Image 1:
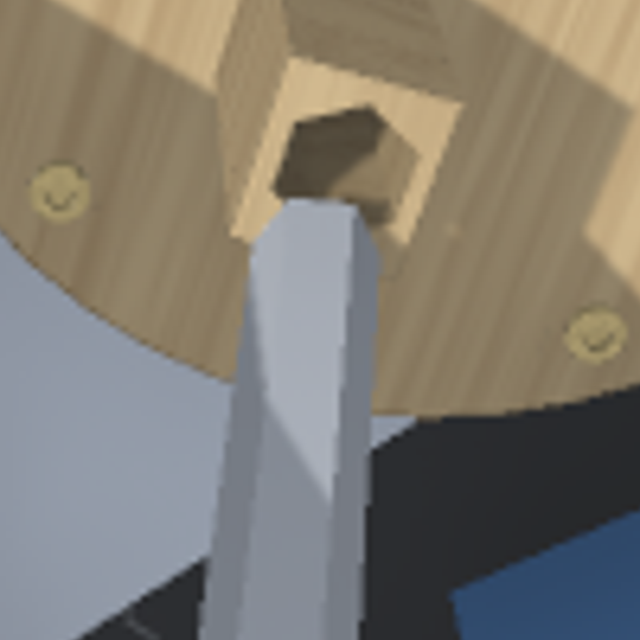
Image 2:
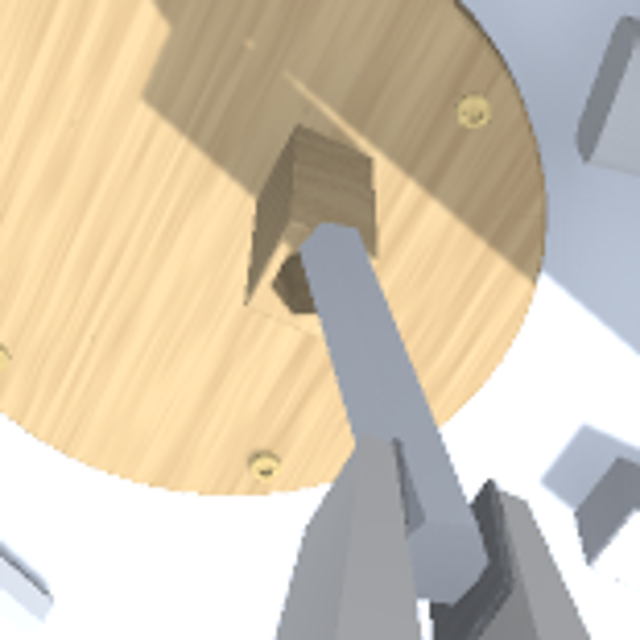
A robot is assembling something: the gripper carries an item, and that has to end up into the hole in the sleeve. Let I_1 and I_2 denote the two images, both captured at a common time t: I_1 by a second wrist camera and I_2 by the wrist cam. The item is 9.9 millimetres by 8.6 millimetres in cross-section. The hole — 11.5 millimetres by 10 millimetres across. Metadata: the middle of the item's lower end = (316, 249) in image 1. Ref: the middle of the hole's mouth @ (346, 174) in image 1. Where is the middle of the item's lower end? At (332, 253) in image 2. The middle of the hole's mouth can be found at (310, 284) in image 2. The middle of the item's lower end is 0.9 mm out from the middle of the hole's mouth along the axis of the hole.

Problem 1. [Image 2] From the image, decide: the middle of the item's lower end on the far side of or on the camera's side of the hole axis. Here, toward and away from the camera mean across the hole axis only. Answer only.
camera's side
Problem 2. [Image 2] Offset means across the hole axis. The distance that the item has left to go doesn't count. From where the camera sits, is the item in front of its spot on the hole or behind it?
in front
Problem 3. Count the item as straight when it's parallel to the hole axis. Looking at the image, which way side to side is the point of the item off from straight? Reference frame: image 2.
Left
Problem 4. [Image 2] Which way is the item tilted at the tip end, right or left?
Left
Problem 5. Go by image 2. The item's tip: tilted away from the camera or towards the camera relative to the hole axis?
away
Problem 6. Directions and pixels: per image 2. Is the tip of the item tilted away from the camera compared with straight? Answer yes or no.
yes
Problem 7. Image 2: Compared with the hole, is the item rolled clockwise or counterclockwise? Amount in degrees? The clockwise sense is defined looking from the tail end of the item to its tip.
17° clockwise
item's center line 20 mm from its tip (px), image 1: (302, 394)
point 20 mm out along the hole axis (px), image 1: (369, 287)
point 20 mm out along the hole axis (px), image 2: (308, 358)
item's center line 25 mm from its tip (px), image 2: (359, 329)
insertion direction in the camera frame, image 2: [0.00, -0.51, 0.86]
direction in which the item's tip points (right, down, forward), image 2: [-0.13, -0.43, 0.89]
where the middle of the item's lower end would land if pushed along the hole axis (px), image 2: (332, 250)
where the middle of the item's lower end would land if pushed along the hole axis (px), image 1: (315, 244)
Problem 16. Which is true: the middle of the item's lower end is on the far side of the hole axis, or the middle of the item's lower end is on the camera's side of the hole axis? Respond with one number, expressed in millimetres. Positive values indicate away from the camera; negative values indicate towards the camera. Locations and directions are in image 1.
5.3
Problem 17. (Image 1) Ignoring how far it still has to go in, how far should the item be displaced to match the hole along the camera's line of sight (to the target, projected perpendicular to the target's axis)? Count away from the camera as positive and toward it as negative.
-5.3 mm
